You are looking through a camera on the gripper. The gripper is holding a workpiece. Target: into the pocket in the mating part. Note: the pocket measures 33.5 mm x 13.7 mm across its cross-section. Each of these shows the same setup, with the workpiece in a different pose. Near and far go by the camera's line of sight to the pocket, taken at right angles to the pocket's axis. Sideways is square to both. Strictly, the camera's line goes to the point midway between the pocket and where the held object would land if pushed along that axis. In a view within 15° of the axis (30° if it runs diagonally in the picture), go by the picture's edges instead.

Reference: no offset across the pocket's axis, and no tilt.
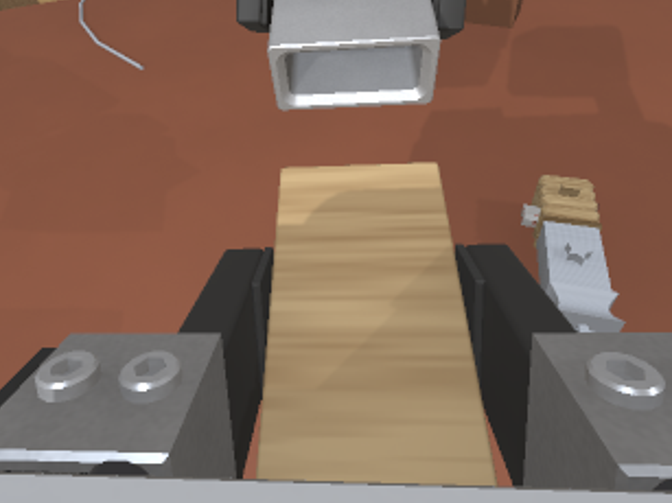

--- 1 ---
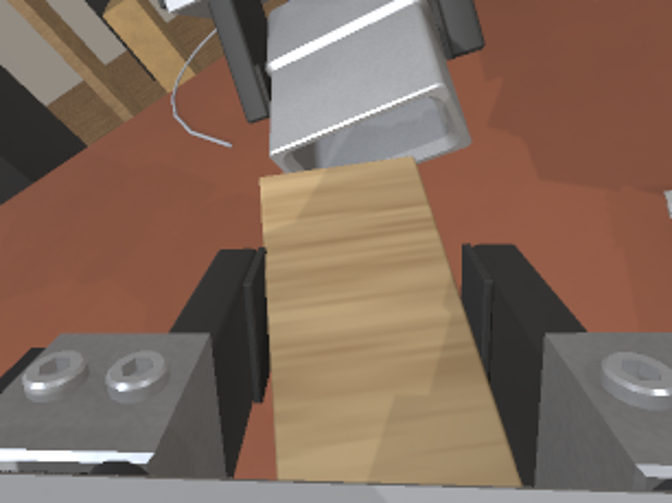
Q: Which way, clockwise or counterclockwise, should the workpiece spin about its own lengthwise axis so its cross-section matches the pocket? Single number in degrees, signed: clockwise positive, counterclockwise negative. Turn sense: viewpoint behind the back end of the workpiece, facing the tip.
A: -25

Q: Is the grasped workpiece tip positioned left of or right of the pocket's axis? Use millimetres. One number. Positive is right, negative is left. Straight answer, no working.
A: -7.5

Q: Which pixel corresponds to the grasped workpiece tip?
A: (337, 182)

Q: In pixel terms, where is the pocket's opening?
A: (369, 150)

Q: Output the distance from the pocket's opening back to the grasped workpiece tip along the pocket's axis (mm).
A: 9.9

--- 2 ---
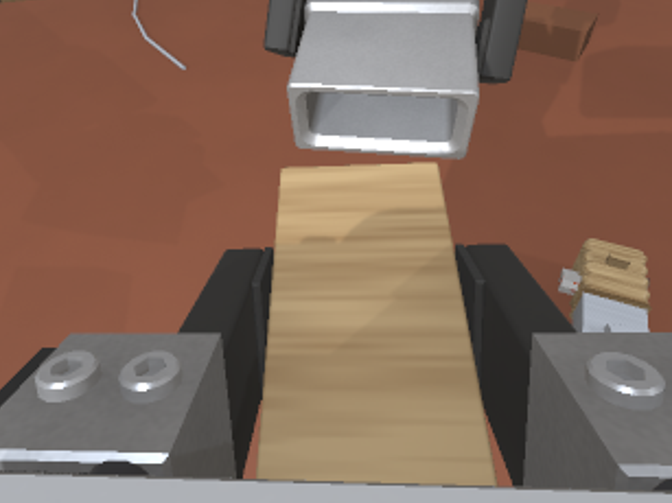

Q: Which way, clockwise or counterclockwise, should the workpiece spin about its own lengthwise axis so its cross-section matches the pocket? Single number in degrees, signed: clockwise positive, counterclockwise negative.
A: 0

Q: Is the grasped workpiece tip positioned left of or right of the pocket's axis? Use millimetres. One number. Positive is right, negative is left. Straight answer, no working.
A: -2.7

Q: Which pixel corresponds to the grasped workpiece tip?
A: (358, 181)

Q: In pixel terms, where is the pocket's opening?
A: (378, 123)

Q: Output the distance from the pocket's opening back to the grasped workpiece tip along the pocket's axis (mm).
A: 17.2

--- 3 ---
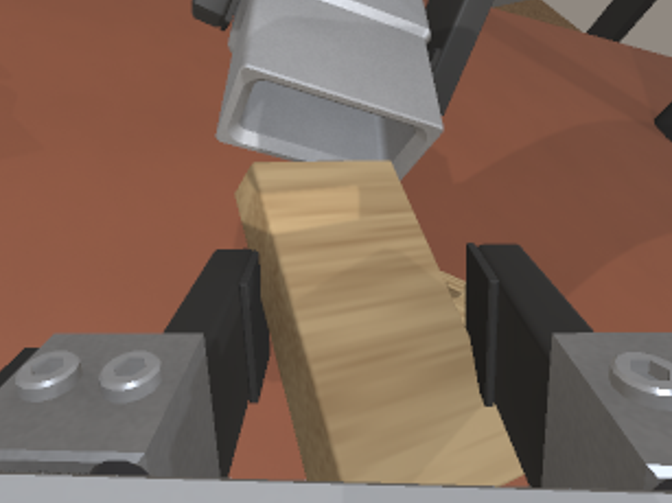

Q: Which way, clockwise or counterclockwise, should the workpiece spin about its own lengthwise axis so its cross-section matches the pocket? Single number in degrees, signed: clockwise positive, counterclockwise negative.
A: -2

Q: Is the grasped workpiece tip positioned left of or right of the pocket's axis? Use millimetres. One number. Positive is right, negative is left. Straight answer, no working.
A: -2.3

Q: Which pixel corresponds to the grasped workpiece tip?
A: (315, 176)

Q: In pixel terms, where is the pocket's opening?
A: (327, 135)

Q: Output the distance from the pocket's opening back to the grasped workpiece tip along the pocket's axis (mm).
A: 5.7

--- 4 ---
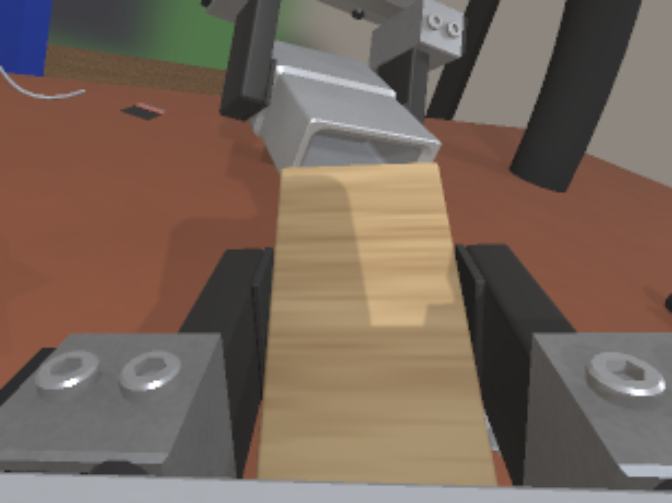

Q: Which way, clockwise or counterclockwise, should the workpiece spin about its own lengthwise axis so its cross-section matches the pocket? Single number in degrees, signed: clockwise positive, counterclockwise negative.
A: 28

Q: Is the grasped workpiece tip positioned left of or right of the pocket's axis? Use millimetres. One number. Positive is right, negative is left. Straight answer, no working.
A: -3.7

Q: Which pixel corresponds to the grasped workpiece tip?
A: (358, 181)

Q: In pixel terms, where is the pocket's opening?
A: (366, 165)

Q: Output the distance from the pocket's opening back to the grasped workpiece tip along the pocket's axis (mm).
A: 23.1

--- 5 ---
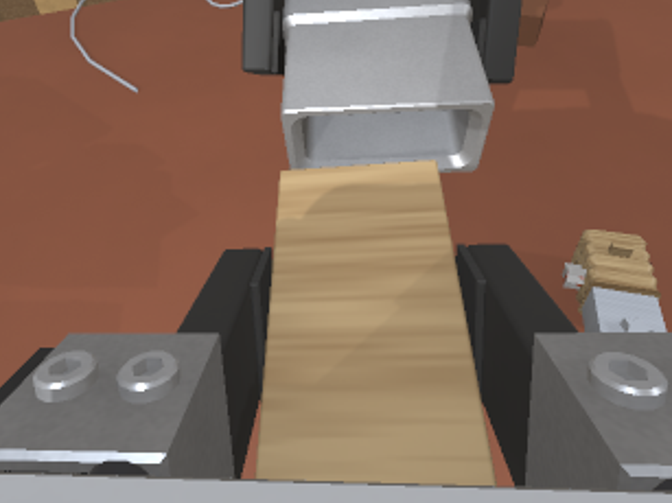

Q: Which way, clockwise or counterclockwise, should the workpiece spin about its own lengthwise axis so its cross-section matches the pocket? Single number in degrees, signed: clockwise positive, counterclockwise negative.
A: 3

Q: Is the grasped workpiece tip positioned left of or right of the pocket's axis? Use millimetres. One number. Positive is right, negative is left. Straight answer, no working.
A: -5.8

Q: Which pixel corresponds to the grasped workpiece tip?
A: (358, 181)

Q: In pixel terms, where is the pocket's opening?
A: (384, 143)

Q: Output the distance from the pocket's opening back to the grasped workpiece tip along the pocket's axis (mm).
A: 6.2

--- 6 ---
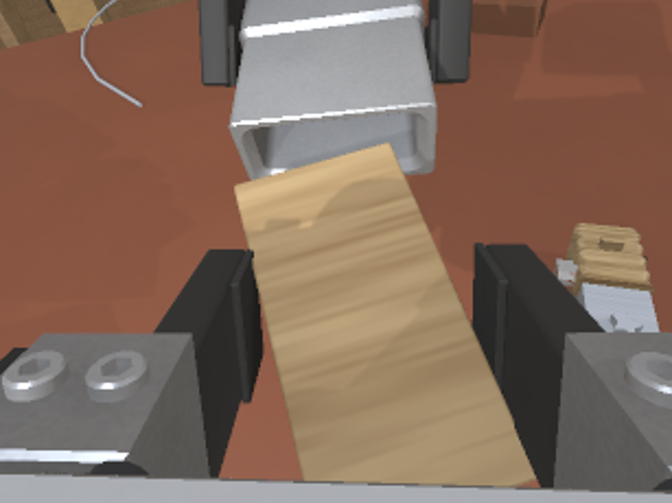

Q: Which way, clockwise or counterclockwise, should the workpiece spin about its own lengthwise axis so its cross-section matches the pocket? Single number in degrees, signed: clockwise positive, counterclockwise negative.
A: -5

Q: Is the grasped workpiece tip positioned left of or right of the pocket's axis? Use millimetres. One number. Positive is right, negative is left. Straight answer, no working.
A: -4.3

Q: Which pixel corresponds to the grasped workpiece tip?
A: (314, 176)

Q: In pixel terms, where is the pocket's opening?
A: (335, 150)

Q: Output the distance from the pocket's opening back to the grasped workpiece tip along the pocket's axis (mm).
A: 7.2

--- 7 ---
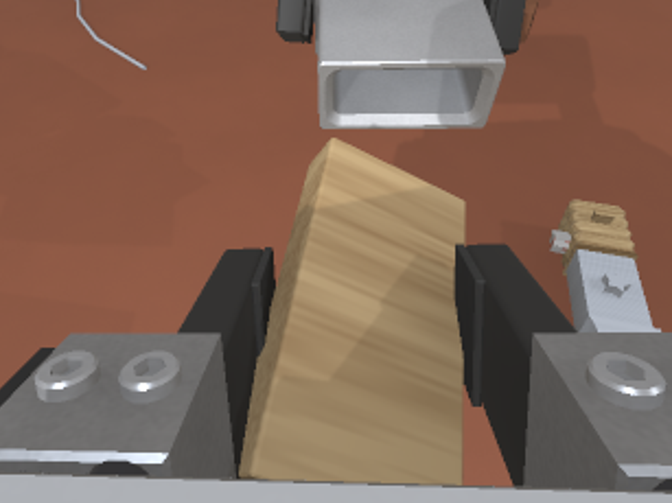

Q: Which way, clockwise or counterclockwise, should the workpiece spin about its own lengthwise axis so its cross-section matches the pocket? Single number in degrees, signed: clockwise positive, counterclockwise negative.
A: -27

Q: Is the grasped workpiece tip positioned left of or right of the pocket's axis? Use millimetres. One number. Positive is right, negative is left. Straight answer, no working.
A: -6.3

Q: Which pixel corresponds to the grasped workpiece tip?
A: (386, 183)

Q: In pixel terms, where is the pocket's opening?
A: (406, 98)

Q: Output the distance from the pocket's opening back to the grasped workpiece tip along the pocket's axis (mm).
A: 23.8
